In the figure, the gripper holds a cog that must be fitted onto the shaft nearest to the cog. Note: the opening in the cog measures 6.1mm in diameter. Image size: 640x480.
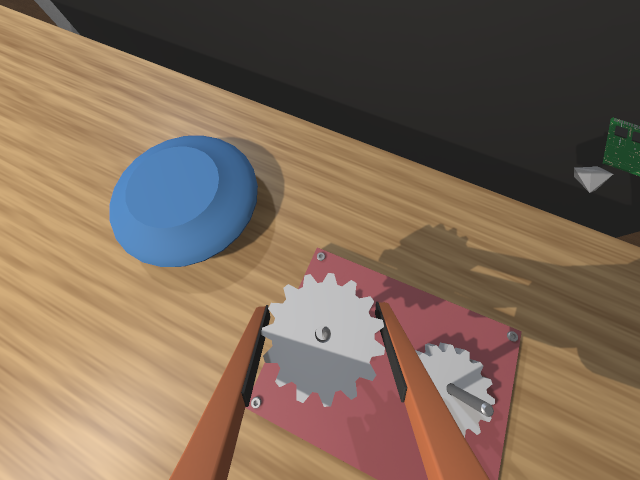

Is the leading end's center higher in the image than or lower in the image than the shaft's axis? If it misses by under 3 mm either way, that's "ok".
ok

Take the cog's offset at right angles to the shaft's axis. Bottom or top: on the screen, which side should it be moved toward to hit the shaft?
bottom

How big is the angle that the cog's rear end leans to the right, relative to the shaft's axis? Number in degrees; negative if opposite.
0

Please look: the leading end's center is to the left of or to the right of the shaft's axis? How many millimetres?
1.9 mm left

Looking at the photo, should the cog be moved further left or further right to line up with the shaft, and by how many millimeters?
Further right, 1.9 mm

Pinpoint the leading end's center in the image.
x=323, y=332

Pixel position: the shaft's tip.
x=327, y=335

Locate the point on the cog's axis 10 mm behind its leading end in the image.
x=323, y=334

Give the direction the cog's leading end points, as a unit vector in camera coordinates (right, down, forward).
[0.02, 0.31, 0.95]

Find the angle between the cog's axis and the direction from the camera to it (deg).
3

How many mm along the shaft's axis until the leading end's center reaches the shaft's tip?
Unclear when looking along the axis: probably 5 to 18 mm. A side view would help.

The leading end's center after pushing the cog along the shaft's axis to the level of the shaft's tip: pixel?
x=323, y=330

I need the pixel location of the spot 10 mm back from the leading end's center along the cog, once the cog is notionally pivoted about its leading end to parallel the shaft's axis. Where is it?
x=322, y=334

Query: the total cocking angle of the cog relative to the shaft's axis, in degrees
0
